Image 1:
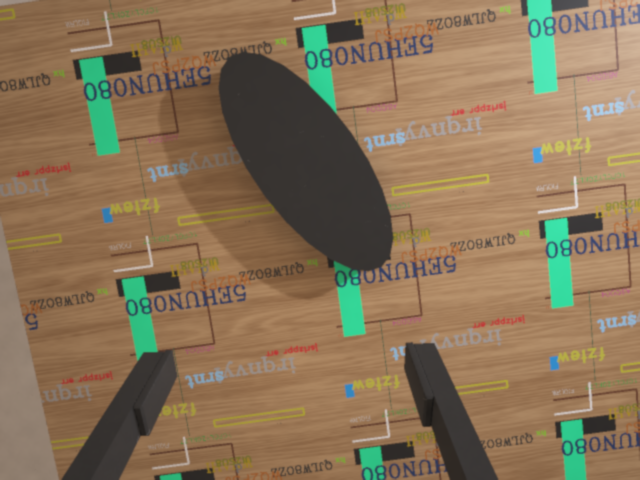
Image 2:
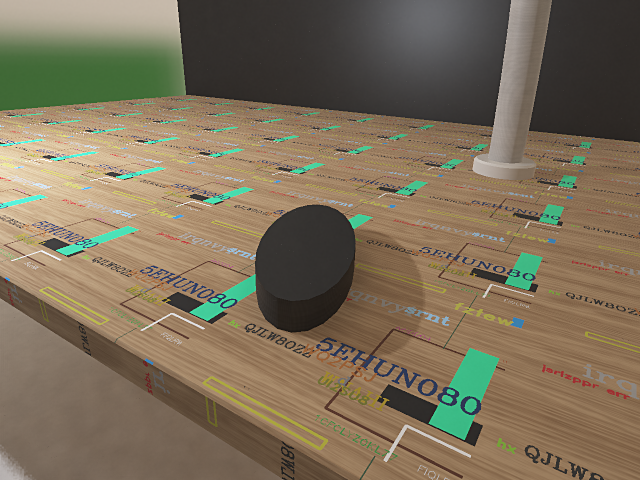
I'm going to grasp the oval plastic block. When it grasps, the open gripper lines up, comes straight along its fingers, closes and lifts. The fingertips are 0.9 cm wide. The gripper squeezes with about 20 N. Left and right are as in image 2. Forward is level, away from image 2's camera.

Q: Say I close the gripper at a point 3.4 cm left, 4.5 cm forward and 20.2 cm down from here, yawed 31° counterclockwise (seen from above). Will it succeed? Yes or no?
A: No
